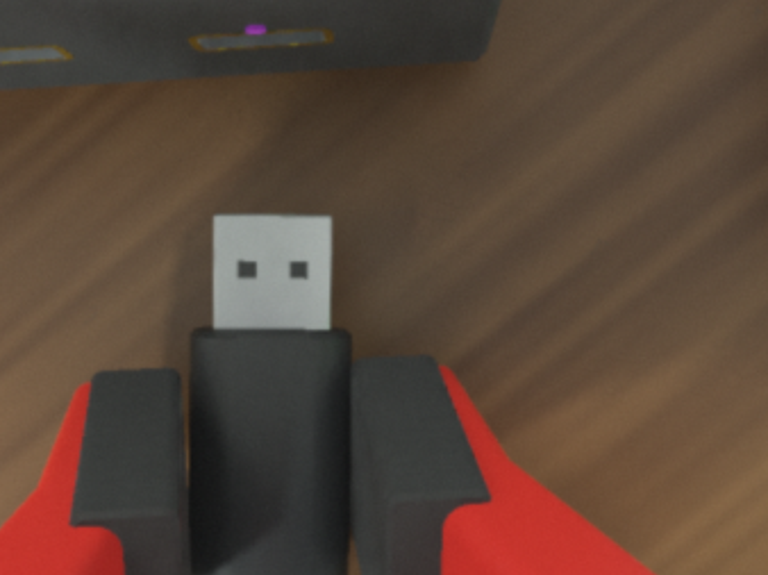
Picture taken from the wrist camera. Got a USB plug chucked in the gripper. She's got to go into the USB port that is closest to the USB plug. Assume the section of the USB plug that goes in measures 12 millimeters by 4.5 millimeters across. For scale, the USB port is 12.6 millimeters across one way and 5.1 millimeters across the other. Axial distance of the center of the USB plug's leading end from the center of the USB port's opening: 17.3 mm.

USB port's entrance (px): (262, 39)
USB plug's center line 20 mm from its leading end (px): (270, 405)
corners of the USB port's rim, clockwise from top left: (195, 38), (322, 29), (325, 41), (204, 49)
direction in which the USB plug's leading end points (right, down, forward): [0.01, -1.00, -0.10]
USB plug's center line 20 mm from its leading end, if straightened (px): (281, 406)
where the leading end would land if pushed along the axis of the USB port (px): (264, 46)
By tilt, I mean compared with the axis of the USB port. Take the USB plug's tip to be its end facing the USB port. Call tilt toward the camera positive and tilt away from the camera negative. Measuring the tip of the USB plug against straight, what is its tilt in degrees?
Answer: +5°
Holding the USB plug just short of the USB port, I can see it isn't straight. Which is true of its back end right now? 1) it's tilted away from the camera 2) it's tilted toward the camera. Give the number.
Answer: 1
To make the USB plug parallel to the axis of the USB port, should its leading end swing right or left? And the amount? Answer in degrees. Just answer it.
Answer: 3° left
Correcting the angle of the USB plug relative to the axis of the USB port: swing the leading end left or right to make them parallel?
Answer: left
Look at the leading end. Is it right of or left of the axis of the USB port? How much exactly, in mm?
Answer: 0.2 mm right
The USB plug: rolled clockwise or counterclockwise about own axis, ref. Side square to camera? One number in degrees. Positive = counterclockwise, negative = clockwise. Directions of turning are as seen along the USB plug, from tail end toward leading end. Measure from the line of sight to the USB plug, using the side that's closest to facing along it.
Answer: -3
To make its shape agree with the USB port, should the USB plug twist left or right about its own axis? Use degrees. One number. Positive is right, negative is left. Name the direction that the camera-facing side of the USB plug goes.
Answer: -9
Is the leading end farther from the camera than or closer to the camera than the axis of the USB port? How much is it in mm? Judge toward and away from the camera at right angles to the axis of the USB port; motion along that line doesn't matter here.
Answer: 3.2 mm farther
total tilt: 6°
